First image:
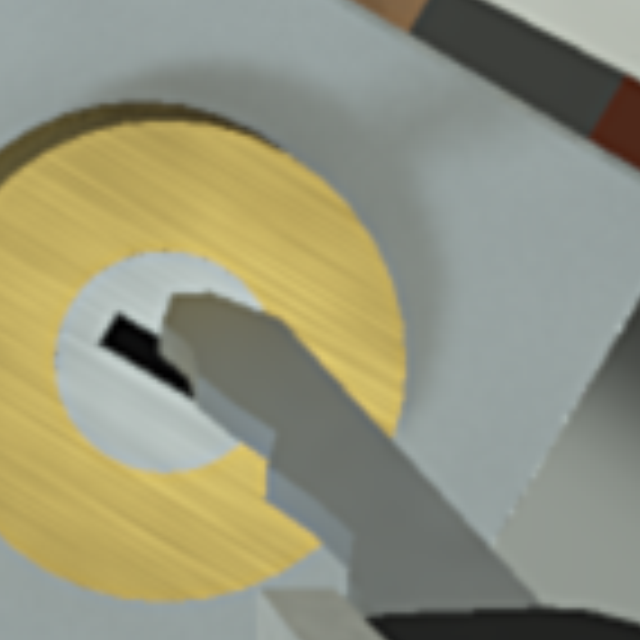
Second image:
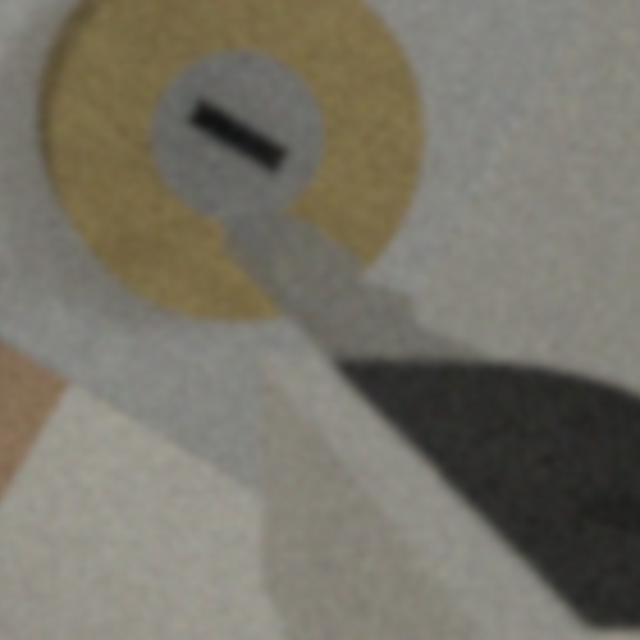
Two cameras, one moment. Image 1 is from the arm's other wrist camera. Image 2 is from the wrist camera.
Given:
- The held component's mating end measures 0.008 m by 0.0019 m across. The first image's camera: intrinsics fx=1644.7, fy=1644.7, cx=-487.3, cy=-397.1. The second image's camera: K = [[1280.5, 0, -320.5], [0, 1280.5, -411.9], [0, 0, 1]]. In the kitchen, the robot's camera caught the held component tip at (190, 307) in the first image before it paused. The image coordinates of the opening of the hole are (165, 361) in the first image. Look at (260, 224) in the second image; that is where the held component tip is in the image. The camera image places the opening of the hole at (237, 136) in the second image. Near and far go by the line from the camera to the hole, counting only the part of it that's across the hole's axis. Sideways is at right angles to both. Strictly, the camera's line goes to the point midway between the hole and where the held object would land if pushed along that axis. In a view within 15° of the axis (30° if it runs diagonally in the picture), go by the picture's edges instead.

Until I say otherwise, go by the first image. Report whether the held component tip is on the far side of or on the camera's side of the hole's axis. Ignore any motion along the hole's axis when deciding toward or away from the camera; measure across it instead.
camera's side
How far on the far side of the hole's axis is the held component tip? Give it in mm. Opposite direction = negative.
-3.9
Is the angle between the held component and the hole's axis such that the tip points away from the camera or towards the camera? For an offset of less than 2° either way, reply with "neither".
towards
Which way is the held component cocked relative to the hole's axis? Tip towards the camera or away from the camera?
towards
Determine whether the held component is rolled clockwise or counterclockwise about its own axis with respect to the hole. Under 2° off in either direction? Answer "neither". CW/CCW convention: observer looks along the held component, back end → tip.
counterclockwise
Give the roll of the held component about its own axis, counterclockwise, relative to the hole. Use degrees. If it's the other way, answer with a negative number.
+31
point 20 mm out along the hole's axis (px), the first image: (319, 541)
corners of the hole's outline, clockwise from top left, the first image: (117, 310), (233, 379), (213, 412), (97, 343)
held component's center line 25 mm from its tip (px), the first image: (444, 612)
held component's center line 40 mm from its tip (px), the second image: (589, 521)
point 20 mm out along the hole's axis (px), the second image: (369, 266)
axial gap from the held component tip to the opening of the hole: 4.0 mm
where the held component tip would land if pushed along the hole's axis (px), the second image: (237, 199)
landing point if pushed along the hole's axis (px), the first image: (164, 279)
